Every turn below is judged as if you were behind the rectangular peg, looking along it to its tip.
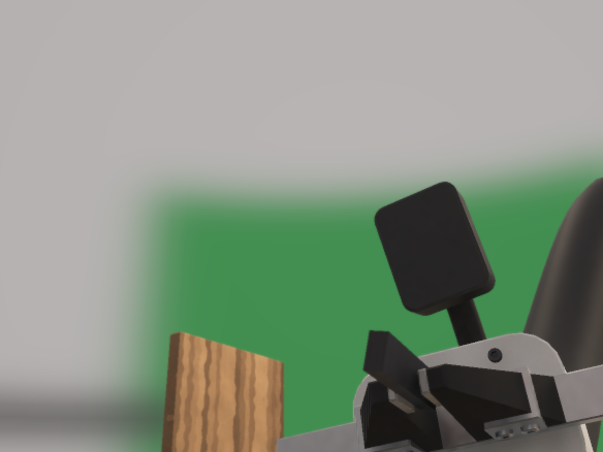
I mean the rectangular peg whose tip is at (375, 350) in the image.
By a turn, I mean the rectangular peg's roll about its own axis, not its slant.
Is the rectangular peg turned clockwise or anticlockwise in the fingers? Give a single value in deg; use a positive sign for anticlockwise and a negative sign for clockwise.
+18

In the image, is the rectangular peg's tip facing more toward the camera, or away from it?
toward

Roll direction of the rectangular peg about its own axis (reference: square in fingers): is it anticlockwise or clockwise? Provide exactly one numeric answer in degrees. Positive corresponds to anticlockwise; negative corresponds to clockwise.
+18
